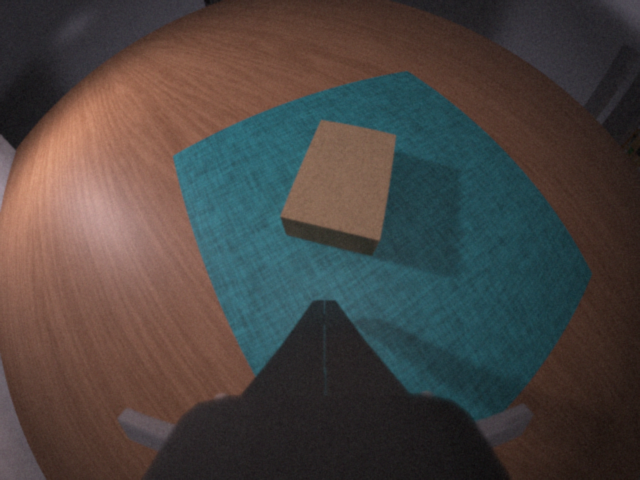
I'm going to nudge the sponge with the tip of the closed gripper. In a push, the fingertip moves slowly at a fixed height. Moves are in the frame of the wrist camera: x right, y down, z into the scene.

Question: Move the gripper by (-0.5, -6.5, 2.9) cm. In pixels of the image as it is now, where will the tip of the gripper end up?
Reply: (316, 198)

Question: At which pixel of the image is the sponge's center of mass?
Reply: (345, 180)

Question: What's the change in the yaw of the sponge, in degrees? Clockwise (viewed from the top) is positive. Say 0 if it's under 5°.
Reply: 11

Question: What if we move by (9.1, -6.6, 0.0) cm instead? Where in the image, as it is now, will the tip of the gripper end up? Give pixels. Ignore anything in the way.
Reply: (464, 194)
